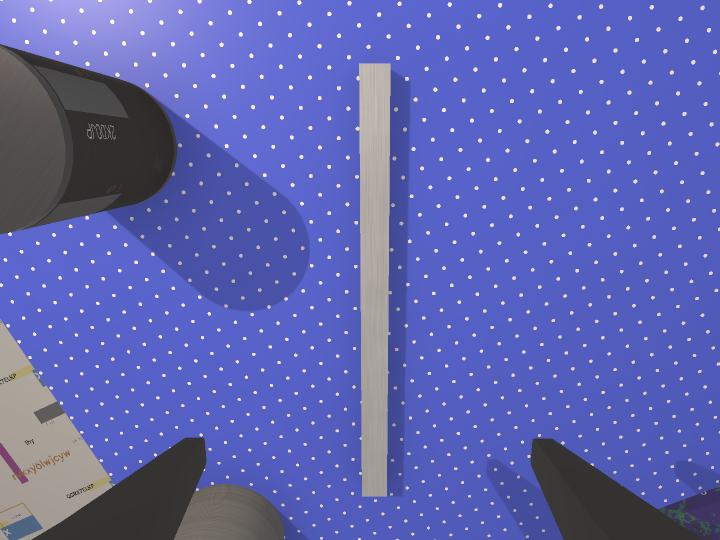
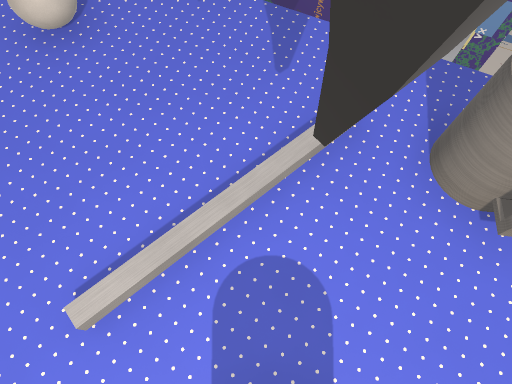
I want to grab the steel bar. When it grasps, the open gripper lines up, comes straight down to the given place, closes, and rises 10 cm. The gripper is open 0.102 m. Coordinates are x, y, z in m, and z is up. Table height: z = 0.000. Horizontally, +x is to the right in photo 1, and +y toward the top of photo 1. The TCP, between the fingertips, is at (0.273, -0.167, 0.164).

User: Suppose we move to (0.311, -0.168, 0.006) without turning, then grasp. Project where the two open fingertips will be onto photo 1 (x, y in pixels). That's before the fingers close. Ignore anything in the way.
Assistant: (346, 300) and (508, 299)

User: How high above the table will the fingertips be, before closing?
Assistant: 0.006 m

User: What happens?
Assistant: It's held firmly, and lifts cleanly.

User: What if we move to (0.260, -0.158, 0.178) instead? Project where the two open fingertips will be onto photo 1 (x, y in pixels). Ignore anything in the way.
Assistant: (142, 449) and (505, 450)

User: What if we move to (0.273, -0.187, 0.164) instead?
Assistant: (210, 504) and (526, 505)

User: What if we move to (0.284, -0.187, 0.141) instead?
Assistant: (258, 458) and (535, 459)

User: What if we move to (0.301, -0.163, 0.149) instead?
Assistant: (300, 414) and (601, 414)

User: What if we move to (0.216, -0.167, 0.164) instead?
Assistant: (26, 447) and (349, 448)
